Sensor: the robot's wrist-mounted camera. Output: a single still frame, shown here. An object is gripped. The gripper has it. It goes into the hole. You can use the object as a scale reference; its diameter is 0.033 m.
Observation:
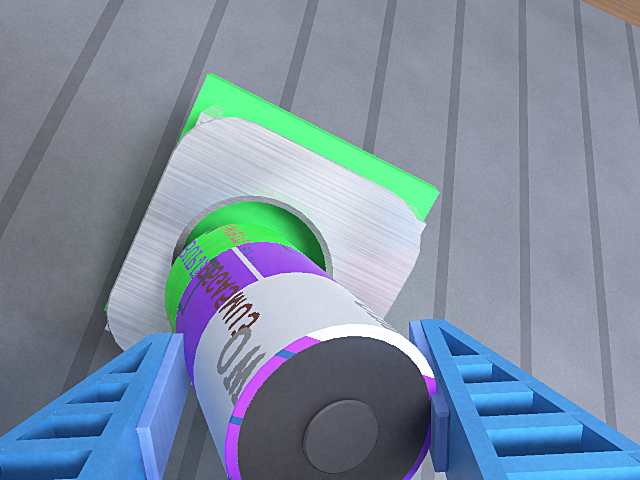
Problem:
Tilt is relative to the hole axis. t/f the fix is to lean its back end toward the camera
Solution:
false
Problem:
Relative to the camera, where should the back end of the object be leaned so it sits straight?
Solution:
Away from the camera
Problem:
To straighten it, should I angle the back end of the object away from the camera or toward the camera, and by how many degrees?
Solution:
Away from the camera, 7 degrees
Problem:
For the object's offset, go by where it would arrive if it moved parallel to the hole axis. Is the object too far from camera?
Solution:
Yes
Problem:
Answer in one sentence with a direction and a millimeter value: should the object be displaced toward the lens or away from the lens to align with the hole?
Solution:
It should be displaced 2.7 mm toward the lens.
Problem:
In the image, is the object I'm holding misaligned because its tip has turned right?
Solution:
No
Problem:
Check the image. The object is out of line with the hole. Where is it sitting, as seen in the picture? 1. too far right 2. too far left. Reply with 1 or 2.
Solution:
2
